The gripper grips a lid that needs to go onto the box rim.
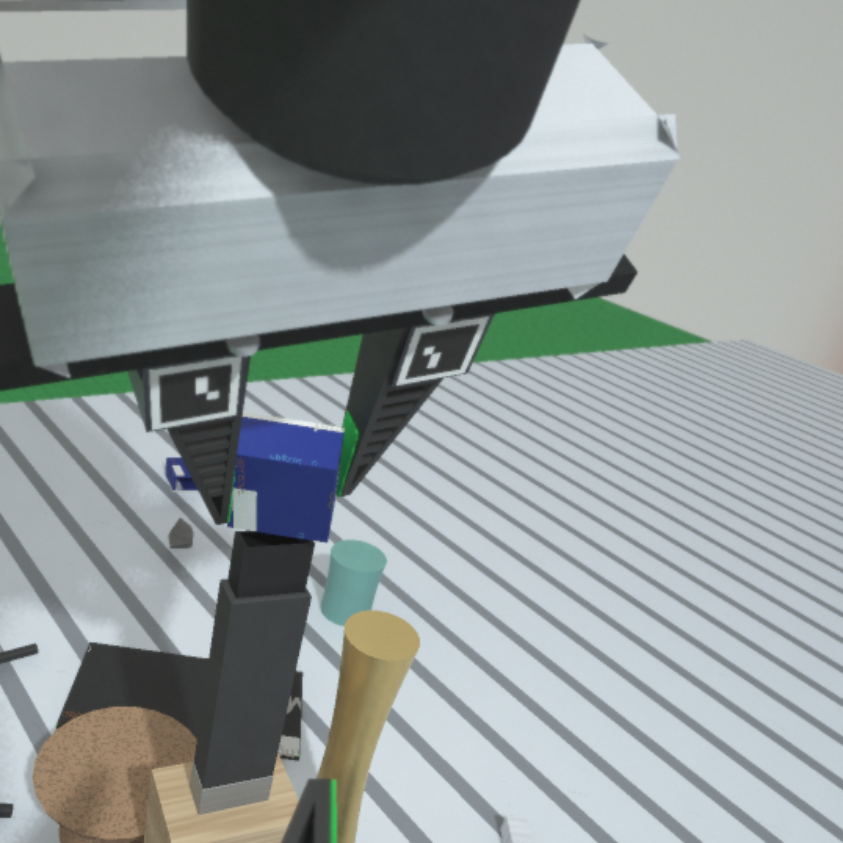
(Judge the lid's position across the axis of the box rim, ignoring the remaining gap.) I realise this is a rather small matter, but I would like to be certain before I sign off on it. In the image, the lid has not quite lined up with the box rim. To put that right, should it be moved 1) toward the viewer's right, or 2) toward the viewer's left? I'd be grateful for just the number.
2
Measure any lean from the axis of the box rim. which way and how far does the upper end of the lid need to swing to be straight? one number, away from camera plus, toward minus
+20.7°
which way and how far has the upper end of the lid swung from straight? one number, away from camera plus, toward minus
-20.7°
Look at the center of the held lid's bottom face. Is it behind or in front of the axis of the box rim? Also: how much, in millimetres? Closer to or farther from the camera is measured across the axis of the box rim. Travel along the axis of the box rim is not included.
Behind, 2 mm
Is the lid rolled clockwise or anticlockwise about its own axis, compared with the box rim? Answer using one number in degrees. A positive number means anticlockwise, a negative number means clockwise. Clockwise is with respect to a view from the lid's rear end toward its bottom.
-28.1
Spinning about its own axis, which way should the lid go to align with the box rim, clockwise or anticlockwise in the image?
It should go anticlockwise.
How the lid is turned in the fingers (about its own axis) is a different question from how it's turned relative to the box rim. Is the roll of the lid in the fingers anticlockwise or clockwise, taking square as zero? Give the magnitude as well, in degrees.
Clockwise, 29.6°
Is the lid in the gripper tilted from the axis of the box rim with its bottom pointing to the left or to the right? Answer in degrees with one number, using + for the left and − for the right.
-4.9
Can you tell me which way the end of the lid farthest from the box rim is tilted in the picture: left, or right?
Left
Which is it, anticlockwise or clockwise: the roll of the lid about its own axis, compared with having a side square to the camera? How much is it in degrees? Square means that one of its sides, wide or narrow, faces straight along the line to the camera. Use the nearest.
Clockwise, 8.1°
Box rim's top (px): [275, 537]
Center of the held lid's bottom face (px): [282, 514]
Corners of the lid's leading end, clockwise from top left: [239, 487], [335, 502], [327, 543], [227, 527]
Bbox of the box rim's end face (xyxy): [234, 527, 315, 548]
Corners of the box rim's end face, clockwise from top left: [234, 531], [304, 527], [315, 543], [244, 548]
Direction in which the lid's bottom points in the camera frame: [-0.08, 0.63, 0.77]
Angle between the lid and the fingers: 8.6°
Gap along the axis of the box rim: 6 mm
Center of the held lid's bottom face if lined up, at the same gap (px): [278, 518]
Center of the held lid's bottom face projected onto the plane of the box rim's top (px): [278, 534]
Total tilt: 21.2°
